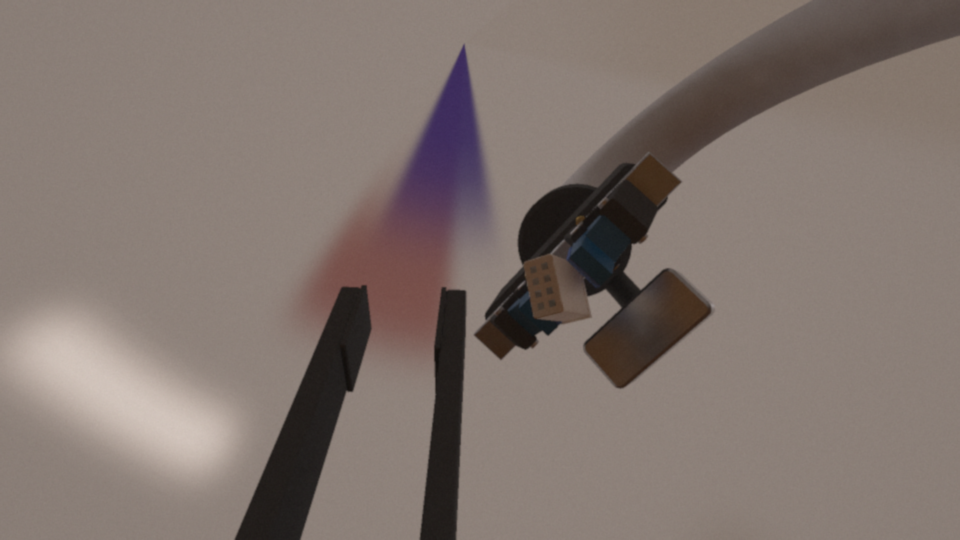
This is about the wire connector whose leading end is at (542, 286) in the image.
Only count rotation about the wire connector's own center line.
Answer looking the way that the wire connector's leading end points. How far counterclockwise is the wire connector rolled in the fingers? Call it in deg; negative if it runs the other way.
29.3
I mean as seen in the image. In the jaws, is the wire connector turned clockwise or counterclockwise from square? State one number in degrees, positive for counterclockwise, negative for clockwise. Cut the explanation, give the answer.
-29.3
